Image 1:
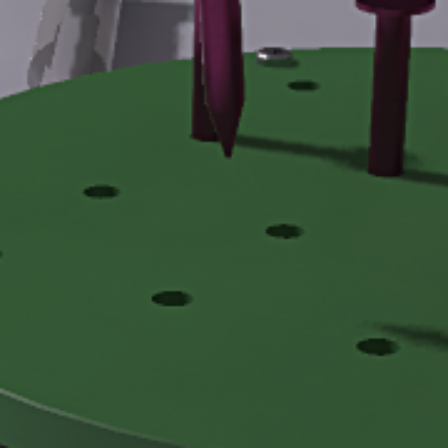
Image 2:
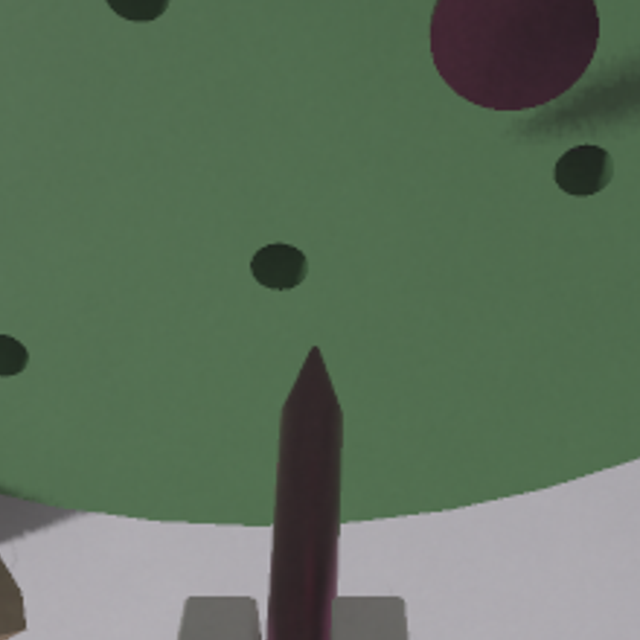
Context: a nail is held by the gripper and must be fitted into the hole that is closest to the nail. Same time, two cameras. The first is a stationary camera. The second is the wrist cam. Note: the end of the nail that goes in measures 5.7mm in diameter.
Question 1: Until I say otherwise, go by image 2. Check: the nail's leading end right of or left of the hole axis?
Right
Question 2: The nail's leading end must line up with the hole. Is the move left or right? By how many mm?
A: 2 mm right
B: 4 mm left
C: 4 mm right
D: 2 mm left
B
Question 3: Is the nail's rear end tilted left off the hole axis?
Yes
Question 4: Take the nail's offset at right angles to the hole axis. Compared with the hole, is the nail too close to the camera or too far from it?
Too close
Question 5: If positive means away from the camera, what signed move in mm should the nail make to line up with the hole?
+7 mm
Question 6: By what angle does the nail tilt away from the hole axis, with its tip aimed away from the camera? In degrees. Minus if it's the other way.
-4.1
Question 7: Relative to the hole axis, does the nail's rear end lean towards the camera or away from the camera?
Away
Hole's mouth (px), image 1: (172, 298)
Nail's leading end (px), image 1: (228, 157)
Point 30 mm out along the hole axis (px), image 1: (176, 94)
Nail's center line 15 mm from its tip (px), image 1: (222, 52)
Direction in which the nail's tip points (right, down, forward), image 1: [0.08, 0.87, 0.48]
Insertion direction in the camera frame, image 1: [0.00, 0.88, 0.47]
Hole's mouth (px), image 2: (279, 267)
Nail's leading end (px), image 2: (315, 349)
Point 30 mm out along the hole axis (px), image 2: (276, 468)
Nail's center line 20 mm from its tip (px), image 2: (307, 514)
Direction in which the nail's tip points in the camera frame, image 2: [0.00, -0.79, 0.61]
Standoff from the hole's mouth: 21 mm
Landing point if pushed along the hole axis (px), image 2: (314, 215)
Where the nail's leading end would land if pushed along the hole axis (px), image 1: (224, 296)
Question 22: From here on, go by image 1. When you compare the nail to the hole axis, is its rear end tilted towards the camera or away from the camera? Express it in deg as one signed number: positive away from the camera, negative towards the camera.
-0.8
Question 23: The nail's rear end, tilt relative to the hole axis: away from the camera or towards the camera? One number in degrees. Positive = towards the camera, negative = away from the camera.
0.8
